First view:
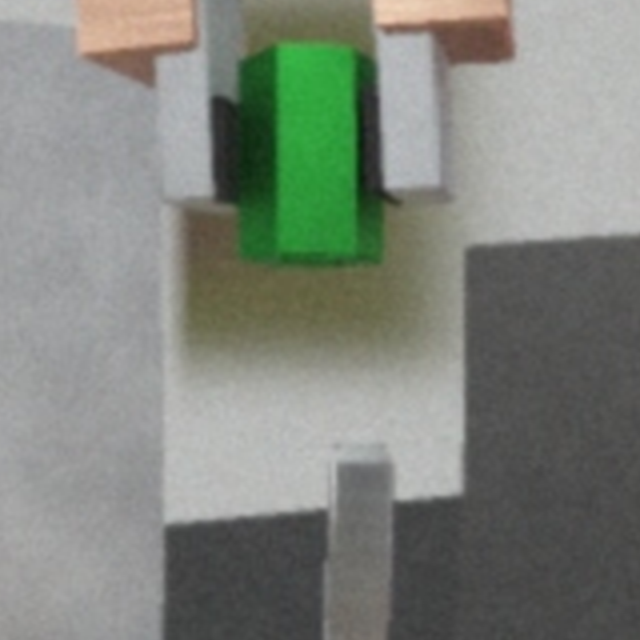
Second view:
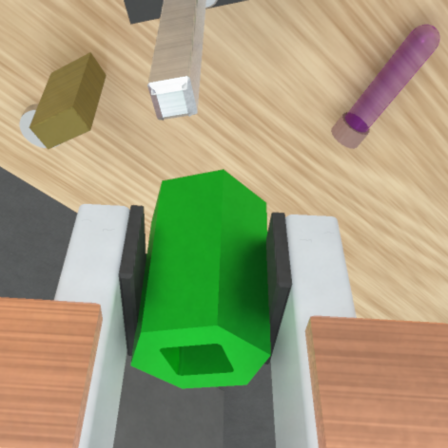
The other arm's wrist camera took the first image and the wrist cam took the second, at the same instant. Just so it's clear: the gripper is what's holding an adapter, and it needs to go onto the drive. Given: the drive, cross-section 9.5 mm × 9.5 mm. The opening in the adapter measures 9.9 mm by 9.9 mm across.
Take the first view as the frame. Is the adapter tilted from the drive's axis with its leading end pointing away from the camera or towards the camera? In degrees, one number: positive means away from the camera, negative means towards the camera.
-3
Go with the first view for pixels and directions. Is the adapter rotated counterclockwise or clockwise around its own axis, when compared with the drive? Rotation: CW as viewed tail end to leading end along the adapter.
Counterclockwise
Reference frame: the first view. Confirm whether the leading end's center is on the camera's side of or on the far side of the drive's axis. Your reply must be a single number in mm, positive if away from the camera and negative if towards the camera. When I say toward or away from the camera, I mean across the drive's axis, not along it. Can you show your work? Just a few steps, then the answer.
The first view: leading end at [311, 261], drive at [361, 446]
The second view: leading end at [207, 211], drive at [172, 103]
Let g be the gap along the axis, d the offset away from the first view's camera, and s the offset to the right in the first view
s ≈ -7.7 mm
In the first view it looks 28.5 mm out along the axis: 1.0 g + 0.1 d = 28.5
In the second view it looks 18.6 mm out along the axis: 0.55 g + 0.8 d + 0.26 s = 18.6
Solving: g = 27.8 mm, d = 6.6 mm
Answer: 6.6
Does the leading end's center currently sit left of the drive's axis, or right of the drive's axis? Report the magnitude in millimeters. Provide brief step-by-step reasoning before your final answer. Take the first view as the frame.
Leading end at [311, 261], drive at [361, 446]
Gap along the axis ≈ 28.0 mm
Pushed straight on, it lands at [311, 441]
Its miss has a component of 49.9 px left
Scale that way ≈ 6.45 px/mm
Offset = 49.9 / 6.45 = 7.7 mm
Answer: 7.7 mm left
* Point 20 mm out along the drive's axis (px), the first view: [361, 312]
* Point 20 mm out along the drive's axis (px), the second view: [164, 162]
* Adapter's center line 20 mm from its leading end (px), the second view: [201, 296]
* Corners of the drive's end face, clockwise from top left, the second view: [150, 91], [185, 85], [193, 116], [159, 121]
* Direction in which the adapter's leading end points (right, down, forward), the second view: [0.08, -0.82, 0.57]
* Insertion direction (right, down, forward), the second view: [0.07, -0.79, 0.61]
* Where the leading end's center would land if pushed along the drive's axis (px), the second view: [211, 124]
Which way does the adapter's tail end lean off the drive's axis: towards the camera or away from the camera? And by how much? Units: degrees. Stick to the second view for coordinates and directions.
3° away
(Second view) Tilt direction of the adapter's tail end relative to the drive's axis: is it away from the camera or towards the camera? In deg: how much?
3° away
